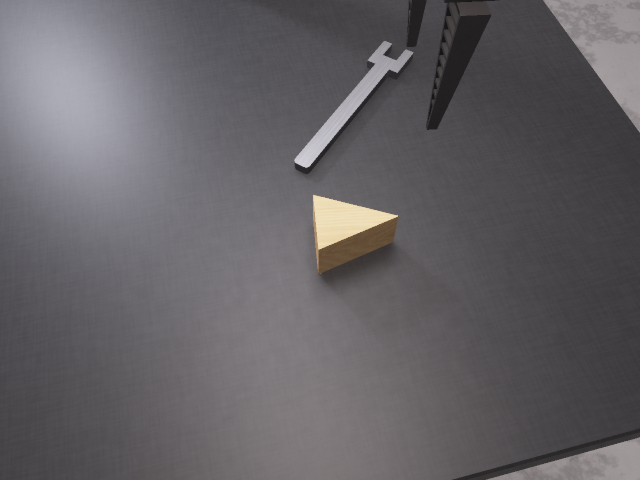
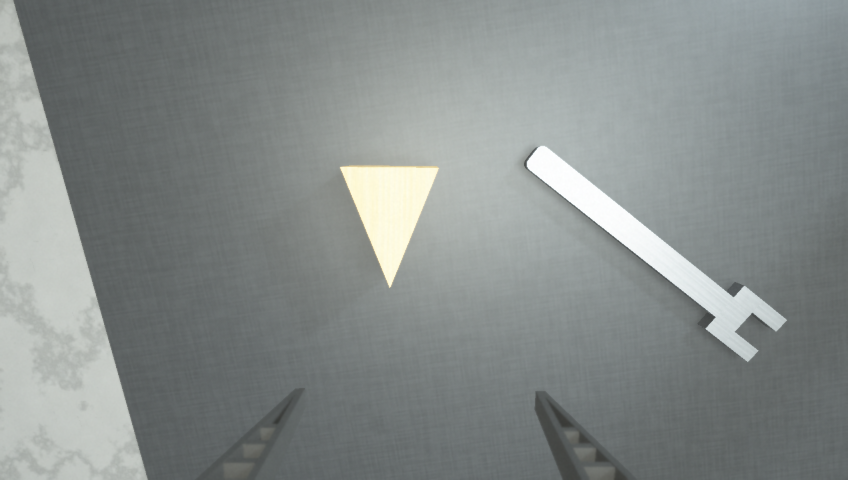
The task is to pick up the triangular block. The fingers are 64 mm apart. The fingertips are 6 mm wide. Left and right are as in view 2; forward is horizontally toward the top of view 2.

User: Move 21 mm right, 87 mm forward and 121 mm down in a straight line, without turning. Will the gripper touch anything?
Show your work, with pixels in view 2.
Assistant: Path of the gripper's tip: (420, 398) to (464, 112)
Height above the table: 142 mm to 21 mm
Nothing is in the way.
Answer: No.
